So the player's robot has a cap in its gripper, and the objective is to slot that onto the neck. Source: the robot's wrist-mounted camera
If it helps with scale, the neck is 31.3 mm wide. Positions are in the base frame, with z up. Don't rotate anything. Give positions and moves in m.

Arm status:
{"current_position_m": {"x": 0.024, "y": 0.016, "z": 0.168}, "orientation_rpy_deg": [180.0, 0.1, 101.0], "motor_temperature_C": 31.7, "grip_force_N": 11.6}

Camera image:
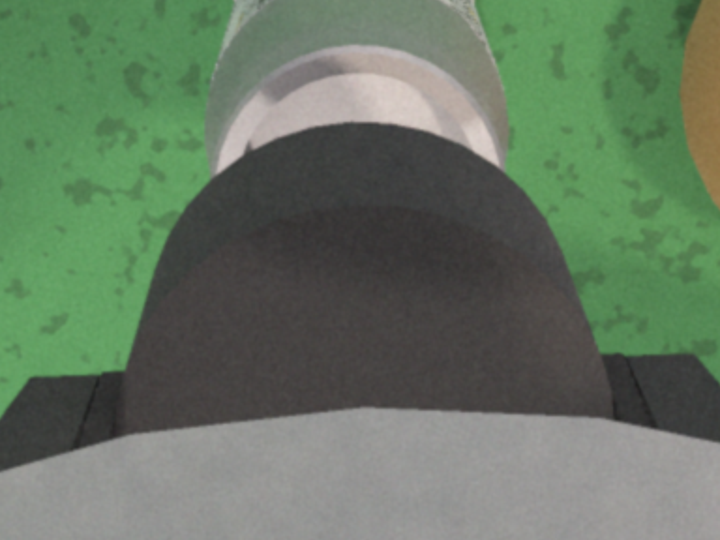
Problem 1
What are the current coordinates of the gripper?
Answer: {"x": 0.024, "y": 0.016, "z": 0.168}
